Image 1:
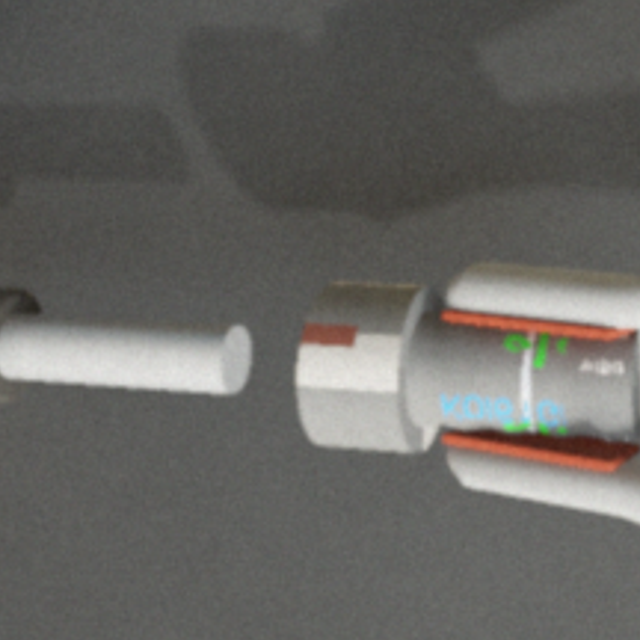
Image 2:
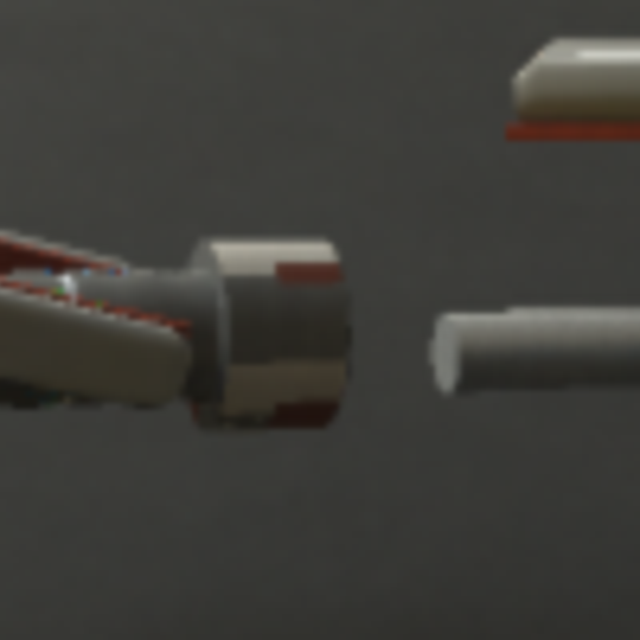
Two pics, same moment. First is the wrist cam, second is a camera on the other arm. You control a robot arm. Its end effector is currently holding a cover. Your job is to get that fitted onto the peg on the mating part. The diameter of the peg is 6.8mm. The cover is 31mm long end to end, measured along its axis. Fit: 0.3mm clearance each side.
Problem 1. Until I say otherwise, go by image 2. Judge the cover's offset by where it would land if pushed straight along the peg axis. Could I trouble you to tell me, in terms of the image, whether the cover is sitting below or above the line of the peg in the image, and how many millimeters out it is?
Above, 2.0 mm
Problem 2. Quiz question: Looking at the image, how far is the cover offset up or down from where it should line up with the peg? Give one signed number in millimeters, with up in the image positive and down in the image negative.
+2.0 mm
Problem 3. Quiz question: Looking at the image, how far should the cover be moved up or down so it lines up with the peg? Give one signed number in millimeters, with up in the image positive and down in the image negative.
-2.0 mm
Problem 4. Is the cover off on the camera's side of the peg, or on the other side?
the camera's side
